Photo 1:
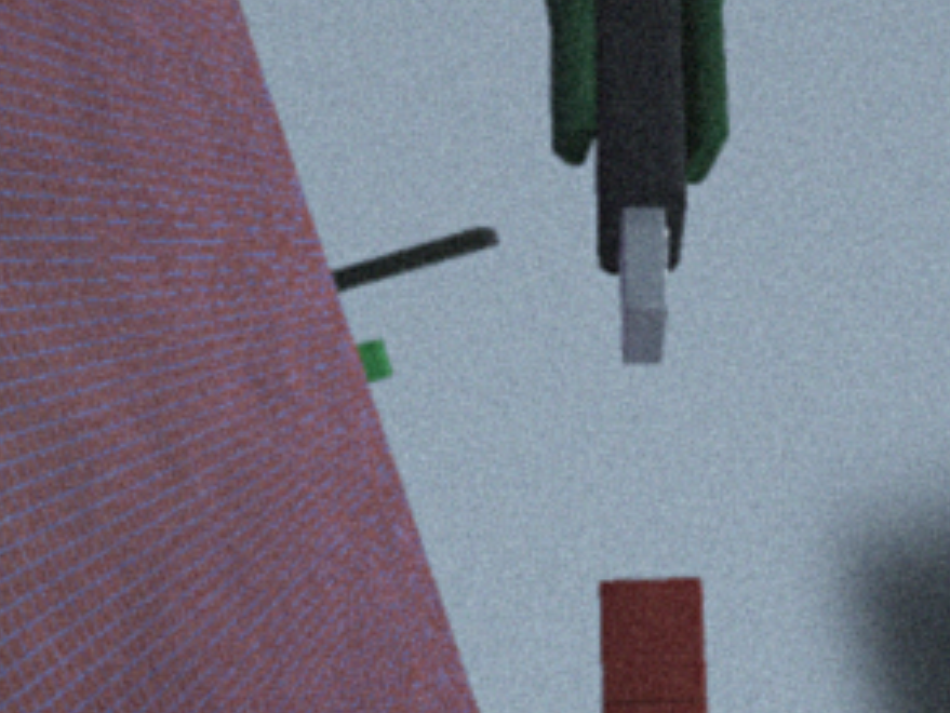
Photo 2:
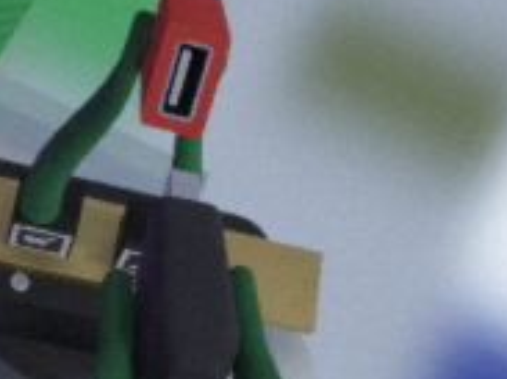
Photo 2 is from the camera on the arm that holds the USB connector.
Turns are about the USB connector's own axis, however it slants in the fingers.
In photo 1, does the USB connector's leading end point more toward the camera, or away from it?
toward
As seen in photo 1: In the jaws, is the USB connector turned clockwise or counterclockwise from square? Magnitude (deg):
counterclockwise, 14 degrees
